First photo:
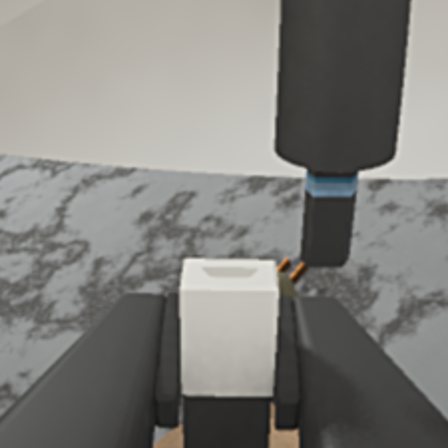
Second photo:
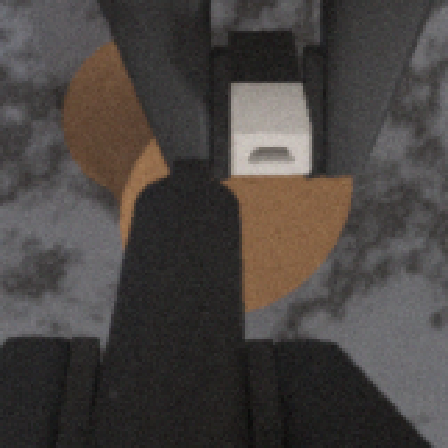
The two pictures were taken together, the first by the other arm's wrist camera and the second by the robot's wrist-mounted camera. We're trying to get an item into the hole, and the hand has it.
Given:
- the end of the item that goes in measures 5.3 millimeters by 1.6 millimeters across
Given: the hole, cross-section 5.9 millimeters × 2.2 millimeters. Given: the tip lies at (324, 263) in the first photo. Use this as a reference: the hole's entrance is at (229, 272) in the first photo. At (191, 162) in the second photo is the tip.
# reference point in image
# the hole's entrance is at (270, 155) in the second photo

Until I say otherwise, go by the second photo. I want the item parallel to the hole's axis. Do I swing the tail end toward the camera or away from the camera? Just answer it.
Away
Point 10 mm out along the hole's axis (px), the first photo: (231, 187)
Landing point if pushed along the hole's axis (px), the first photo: (324, 270)
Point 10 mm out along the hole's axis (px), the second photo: (274, 197)
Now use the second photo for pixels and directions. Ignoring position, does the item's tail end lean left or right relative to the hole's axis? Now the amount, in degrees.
0.1 degrees left
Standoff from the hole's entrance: 0.8 mm
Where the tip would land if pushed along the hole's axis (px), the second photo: (191, 159)
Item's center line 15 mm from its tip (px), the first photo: (336, 139)
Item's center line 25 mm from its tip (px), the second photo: (183, 257)
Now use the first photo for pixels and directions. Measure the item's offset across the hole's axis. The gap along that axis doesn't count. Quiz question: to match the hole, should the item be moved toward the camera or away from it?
Toward it
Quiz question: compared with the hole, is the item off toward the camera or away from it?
Away from it
